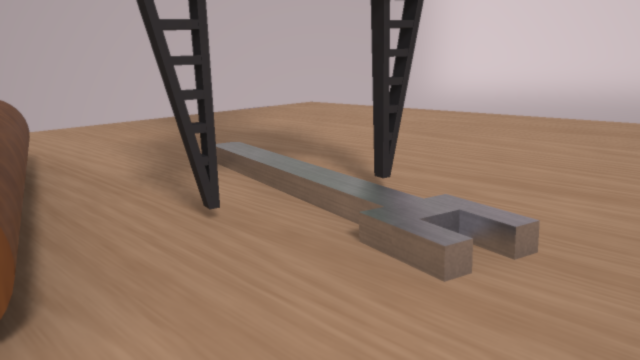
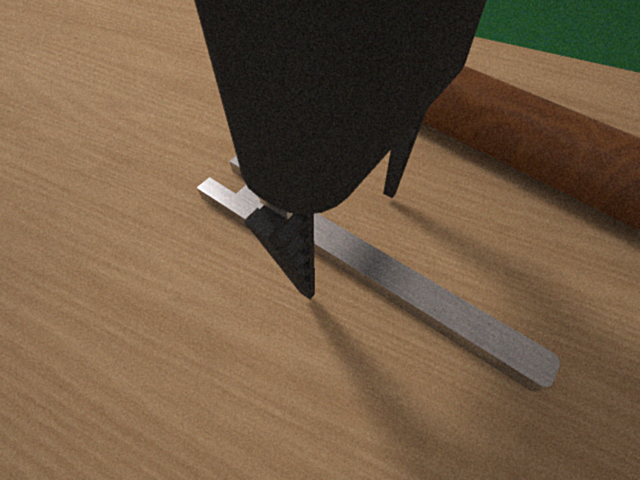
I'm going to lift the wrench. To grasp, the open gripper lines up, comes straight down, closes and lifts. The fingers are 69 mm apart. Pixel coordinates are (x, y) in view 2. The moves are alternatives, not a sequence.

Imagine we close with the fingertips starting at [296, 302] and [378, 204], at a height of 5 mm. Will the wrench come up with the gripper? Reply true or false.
true

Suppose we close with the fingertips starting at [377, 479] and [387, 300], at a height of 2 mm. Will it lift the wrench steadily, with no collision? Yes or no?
No

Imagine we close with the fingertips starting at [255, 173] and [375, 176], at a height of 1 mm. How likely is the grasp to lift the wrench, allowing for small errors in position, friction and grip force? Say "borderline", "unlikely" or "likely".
unlikely

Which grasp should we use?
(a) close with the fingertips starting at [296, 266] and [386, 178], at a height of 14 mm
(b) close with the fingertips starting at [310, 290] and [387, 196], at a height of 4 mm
(b)

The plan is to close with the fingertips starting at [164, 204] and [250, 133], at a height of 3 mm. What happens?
The fingers miss it, and close on air.
